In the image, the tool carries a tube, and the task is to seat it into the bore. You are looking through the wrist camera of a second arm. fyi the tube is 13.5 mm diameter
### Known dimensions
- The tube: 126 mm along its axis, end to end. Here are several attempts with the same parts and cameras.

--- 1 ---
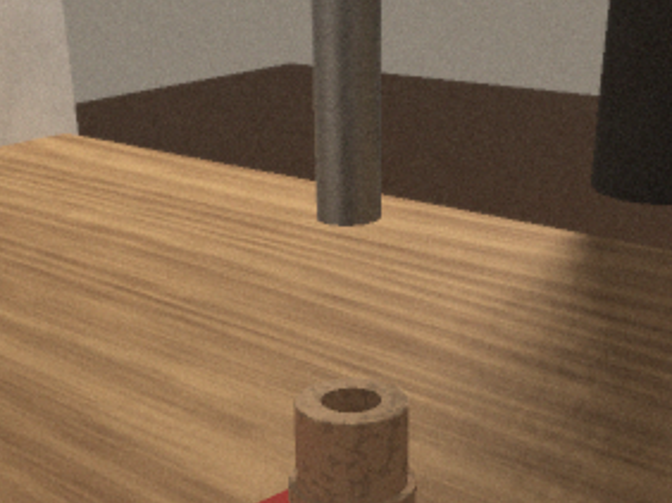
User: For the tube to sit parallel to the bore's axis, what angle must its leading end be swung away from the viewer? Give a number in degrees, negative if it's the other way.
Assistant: 0
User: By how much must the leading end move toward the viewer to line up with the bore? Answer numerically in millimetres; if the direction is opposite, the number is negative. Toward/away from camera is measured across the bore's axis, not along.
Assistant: 0.0
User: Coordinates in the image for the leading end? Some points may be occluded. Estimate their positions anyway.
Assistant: [348, 217]
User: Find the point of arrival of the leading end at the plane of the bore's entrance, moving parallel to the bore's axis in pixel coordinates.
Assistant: [351, 399]
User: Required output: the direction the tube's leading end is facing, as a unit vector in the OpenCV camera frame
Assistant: [0.04, 0.88, 0.47]

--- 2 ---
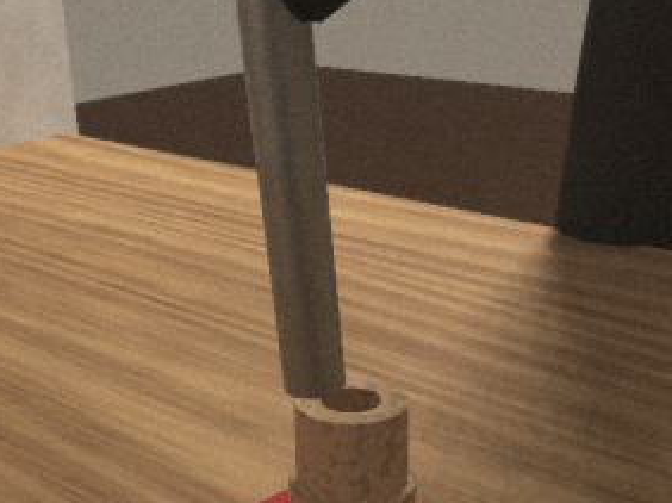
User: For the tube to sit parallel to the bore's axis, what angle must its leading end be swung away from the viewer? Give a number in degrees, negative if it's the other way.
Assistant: -3
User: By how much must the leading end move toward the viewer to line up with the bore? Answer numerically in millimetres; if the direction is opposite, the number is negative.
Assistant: -10.0
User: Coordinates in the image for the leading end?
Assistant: [315, 385]
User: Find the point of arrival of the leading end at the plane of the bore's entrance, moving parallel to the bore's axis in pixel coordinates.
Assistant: [316, 419]
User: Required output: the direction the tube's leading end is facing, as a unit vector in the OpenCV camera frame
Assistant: [0.11, 0.85, 0.51]

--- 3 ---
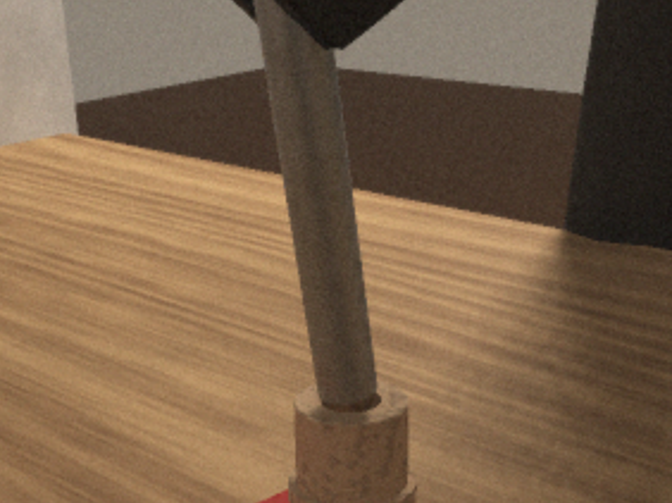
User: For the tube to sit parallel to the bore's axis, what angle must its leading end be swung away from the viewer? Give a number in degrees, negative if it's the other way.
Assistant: -6
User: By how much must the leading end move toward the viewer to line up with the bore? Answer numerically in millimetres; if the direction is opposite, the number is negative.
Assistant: -2.7
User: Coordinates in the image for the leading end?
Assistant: [347, 388]
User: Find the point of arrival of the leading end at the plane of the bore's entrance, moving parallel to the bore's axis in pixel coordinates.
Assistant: [347, 404]
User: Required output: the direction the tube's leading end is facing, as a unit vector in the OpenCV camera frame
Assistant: [0.15, 0.82, 0.55]

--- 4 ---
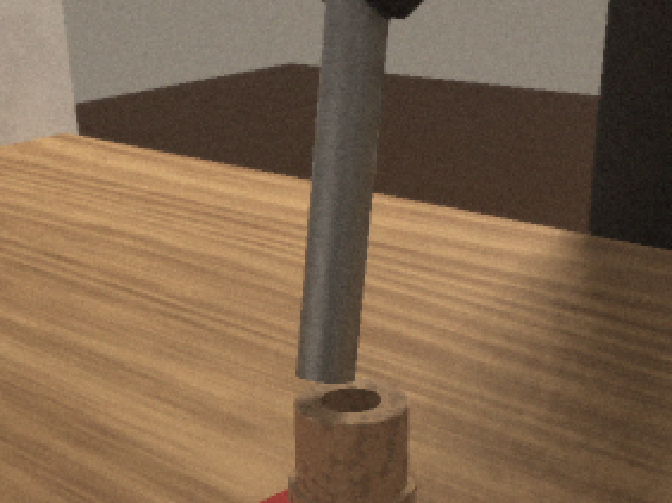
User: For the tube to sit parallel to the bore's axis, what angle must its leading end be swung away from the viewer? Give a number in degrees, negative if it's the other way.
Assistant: +11
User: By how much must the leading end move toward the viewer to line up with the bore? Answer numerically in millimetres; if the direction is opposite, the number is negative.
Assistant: +1.2
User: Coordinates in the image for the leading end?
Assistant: [325, 377]
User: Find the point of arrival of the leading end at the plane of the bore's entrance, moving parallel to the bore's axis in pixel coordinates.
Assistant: [325, 398]
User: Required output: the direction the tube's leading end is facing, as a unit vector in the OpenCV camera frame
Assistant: [-0.08, 0.95, 0.29]
